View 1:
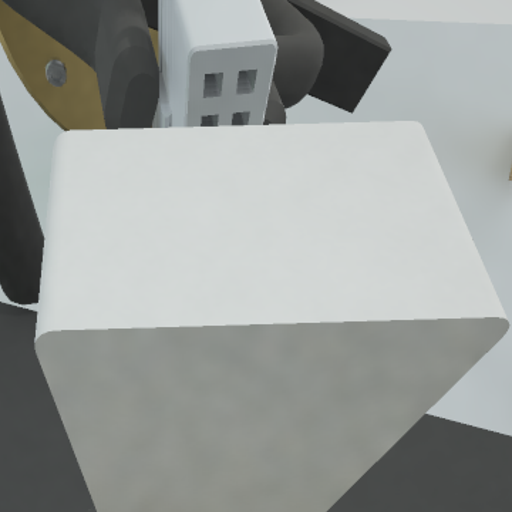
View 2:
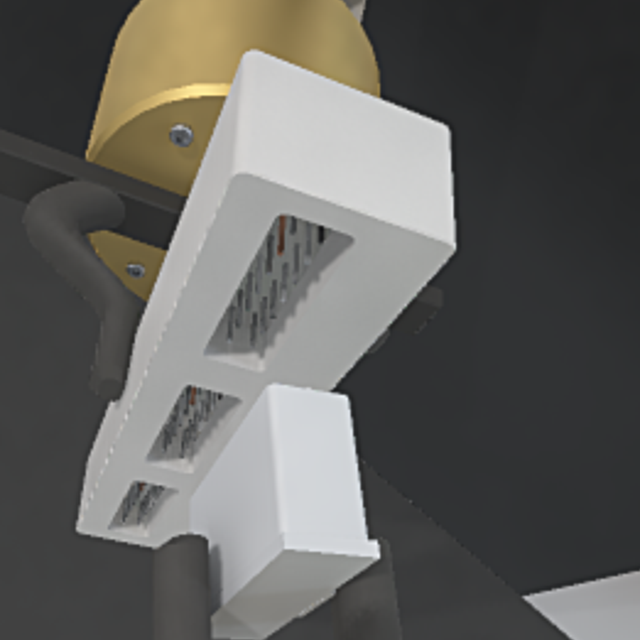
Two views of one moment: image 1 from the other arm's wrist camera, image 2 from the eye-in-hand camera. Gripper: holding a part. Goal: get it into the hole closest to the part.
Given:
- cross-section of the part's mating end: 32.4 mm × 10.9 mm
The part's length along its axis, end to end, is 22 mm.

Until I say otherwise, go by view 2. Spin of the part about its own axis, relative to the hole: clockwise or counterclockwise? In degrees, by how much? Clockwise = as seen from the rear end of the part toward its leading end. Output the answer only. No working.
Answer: 0°
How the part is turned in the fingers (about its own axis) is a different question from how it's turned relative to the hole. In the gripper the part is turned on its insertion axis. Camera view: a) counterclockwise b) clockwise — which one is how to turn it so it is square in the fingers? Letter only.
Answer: a
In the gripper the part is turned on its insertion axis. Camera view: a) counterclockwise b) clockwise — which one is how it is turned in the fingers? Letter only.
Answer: b
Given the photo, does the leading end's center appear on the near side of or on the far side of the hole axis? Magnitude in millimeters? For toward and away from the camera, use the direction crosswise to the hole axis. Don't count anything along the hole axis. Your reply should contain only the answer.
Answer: 0 mm
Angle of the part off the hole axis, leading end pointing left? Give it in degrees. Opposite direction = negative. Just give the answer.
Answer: 7
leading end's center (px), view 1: [216, 189]
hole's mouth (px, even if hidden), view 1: [233, 317]
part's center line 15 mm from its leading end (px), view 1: [198, 125]
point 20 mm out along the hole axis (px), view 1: [219, 214]
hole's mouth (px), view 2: [270, 304]
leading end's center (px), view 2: [259, 454]
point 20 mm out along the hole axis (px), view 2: [262, 417]
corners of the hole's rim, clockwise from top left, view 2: [279, 211], [358, 238], [263, 373], [200, 356]
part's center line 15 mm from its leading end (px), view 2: [267, 554]
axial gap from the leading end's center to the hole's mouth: 26 mm
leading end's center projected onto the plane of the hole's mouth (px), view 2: [269, 305]
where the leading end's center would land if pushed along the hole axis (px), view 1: [232, 319]
